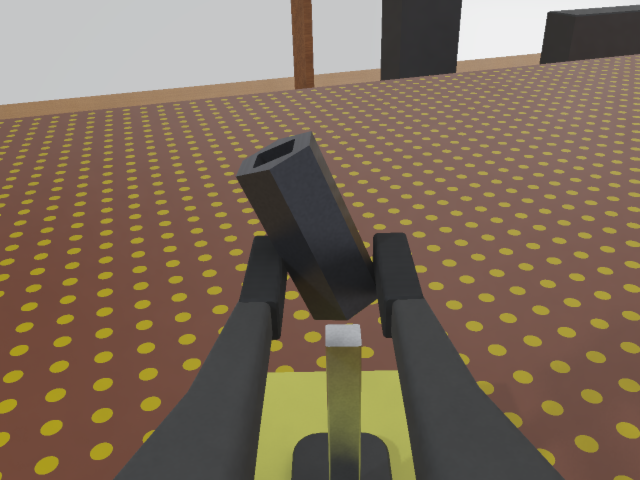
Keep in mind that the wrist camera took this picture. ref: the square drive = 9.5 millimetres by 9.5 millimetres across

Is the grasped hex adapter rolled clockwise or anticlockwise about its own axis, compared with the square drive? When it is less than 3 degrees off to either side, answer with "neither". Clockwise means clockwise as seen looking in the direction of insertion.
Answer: neither

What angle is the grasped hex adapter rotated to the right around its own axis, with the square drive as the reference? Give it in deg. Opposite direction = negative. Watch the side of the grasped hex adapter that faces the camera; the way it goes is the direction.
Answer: -1.2

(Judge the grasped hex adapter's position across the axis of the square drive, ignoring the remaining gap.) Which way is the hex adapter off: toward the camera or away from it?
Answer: Away from the camera, 1.3 mm.

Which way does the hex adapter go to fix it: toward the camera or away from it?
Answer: Toward the camera, 1.3 mm.

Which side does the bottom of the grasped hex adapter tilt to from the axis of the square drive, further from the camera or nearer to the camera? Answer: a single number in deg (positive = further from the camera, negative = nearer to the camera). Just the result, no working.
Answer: -0.3

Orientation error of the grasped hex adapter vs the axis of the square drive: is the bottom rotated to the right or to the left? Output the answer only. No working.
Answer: right

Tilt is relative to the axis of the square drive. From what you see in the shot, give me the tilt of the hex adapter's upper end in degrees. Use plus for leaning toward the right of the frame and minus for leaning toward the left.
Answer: -22.6°
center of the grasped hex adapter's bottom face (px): (347, 297)
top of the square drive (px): (343, 335)
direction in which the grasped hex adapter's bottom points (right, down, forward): [0.41, 0.81, 0.41]
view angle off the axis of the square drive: 52.1 degrees

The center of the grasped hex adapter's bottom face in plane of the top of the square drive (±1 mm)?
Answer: no
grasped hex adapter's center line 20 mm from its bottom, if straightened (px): (346, 229)
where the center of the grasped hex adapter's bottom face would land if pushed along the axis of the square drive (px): (347, 332)
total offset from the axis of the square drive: 1.7 mm
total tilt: 22.6 degrees
